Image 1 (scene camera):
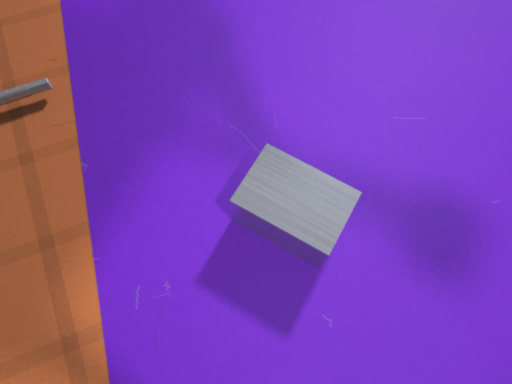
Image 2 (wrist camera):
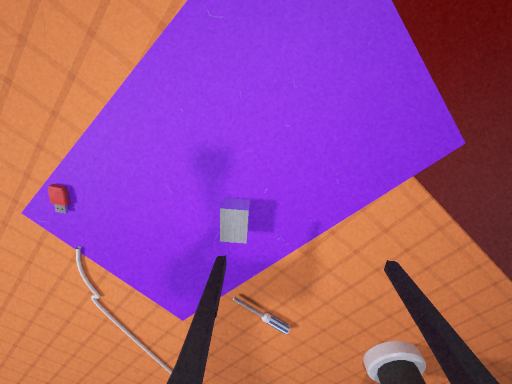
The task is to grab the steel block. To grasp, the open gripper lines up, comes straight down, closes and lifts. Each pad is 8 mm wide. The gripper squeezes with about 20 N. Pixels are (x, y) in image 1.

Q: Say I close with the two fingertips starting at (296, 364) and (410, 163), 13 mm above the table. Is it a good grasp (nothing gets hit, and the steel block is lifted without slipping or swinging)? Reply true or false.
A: false
